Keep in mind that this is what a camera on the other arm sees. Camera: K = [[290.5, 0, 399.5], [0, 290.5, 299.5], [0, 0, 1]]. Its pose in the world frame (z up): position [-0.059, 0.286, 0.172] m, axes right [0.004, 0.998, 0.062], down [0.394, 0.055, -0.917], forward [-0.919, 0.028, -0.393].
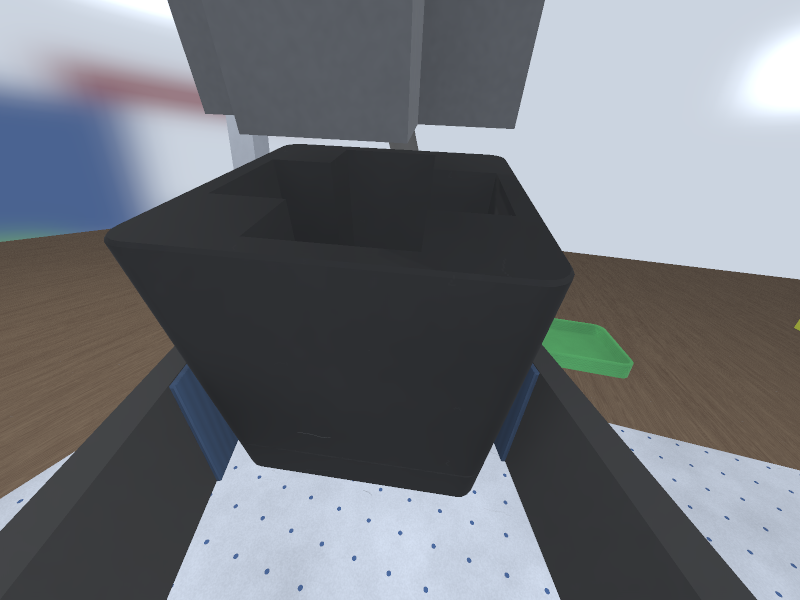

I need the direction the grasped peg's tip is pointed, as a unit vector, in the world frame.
[-0.27, 0.04, -0.96]

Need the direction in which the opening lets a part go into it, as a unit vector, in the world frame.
[-0.27, 0.04, -0.96]

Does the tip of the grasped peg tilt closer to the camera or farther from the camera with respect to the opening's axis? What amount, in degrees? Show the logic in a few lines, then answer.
If it were straight, the grasped peg would be seen about 84° from end-on
It's seen about 84° from end-on
Its tail end leans 84 - 84 = 0°
=> 0°

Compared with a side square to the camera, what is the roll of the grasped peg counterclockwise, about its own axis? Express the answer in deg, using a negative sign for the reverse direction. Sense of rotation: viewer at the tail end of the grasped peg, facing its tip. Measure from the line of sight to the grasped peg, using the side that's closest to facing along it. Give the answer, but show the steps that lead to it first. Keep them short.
Across its tip, its midline runs from (239, 107) to (504, 119)
Square to the camera, that would run from (225, 110) to (496, 115)
So it's rolled about 13° clockwise
=> -13

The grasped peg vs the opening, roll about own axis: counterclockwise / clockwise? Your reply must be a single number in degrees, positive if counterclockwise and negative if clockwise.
0

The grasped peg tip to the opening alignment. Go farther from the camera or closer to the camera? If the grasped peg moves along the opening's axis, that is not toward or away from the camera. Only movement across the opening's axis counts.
closer

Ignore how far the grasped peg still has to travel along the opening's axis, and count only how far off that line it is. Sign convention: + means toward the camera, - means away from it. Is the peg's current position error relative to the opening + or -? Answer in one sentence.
The error is -.

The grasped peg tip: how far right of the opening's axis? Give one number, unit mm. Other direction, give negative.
-0.1

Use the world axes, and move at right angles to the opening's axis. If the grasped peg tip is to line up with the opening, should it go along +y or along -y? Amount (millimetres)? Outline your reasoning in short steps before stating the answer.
Move right ≈ 0.1 mm, along [-0.09, 0.99, 0.06]
Move farther from the camera ≈ -1.3 mm, along [-0.96, -0.10, 0.26]
y: 0.1 × 0.99 + -1.3 × -0.1 = 0.2 mm
=> +y, 0.2 mm
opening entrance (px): (370, 182)
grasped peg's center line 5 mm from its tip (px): (365, 65)
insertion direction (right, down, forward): [-0.03, 0.78, 0.63]
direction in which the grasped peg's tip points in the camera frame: [-0.03, 0.78, 0.63]
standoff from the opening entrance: 8.6 mm
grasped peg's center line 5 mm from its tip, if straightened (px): (365, 65)
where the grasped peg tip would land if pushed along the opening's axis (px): (369, 179)
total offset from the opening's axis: 1.3 mm
